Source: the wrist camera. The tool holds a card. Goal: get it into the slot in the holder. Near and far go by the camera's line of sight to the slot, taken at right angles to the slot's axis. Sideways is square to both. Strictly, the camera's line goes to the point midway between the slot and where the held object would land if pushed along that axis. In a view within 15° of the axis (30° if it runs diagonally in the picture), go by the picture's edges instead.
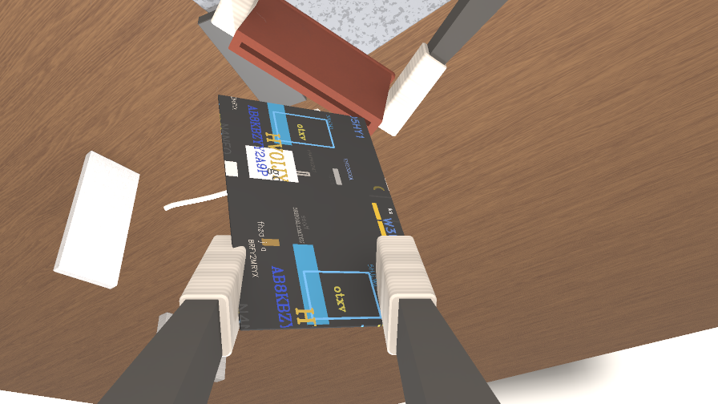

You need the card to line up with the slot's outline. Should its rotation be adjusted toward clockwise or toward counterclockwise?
It should be adjusted toward clockwise.

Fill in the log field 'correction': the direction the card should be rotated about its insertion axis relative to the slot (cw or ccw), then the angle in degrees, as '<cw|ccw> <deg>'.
cw 9.9

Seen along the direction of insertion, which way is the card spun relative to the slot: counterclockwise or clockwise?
It's spun counterclockwise.

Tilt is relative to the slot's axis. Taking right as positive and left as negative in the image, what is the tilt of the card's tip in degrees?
-23.5°

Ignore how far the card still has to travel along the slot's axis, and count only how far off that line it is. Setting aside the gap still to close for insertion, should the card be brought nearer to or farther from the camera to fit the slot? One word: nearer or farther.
nearer

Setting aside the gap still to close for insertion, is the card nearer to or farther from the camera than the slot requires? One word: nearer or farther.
farther

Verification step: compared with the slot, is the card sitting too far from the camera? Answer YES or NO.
YES

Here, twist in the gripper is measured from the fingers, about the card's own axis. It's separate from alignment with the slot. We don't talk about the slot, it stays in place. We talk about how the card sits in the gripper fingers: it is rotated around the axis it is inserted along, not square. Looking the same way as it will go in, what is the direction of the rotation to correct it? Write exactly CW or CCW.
CCW

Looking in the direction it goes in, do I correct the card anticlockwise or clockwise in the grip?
anticlockwise

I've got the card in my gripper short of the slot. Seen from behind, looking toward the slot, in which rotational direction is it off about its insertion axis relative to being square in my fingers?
Clockwise

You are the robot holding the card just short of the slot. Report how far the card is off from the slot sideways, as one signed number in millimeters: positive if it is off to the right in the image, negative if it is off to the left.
-1 mm

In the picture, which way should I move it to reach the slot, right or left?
right
